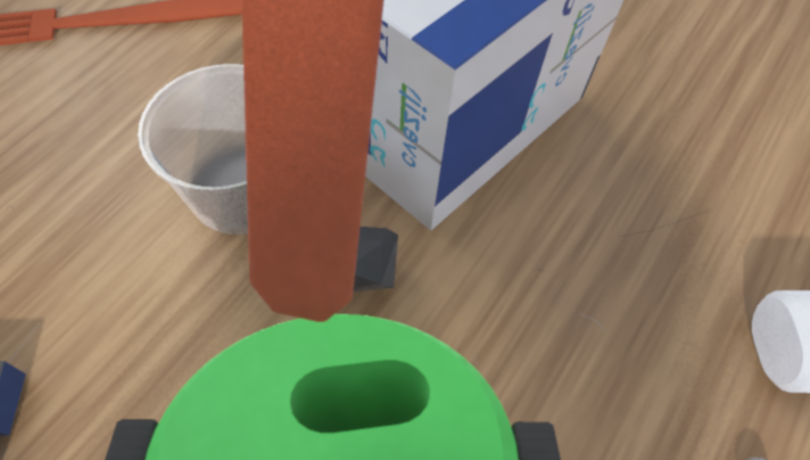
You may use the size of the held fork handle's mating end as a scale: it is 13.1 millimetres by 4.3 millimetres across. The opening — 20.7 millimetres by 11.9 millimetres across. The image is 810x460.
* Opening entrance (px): (360, 394)
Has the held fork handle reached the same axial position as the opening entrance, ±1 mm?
No
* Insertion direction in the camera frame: [0.01, 0.76, 0.65]
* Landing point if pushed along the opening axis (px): (310, 396)
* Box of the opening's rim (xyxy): [290, 359, 429, 433]
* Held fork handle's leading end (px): (300, 311)
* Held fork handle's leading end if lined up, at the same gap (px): (357, 309)
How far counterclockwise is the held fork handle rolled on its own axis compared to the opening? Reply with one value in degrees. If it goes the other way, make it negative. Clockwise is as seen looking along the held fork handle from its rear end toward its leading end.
-20
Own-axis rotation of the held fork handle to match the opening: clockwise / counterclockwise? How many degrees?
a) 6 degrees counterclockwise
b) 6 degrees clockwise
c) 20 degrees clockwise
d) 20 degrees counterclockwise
d
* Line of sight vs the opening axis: 37 degrees
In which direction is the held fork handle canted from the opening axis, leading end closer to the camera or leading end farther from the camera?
Closer
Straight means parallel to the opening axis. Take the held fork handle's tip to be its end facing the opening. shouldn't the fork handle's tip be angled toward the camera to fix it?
no
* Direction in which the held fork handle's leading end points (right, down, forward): [-0.10, 0.79, 0.60]
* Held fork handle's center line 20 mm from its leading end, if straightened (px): (283, 177)
